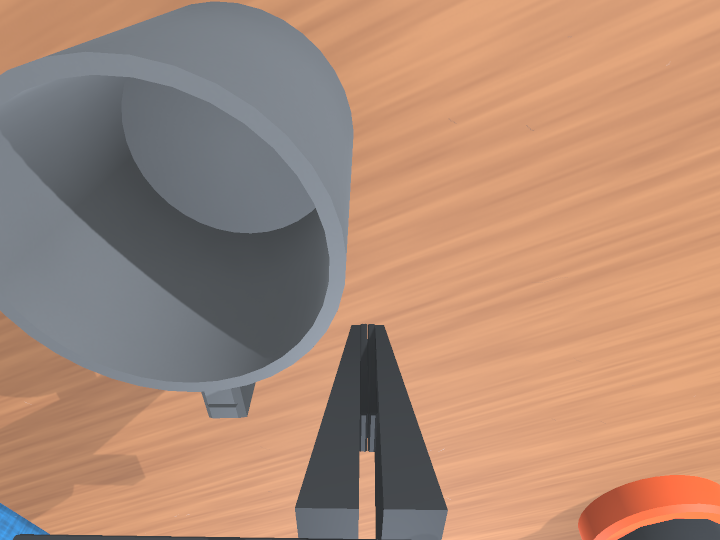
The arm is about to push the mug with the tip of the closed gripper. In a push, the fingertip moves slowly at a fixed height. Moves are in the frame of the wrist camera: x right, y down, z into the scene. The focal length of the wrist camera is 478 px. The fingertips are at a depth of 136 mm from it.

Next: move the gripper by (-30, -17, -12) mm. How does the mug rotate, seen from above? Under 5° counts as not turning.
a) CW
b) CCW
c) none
c

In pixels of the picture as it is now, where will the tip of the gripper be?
(253, 282)

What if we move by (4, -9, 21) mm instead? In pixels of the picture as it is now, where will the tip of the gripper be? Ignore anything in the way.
(377, 304)

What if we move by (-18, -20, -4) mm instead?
(301, 271)

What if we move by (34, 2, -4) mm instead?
(489, 350)

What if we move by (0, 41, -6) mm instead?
(367, 494)
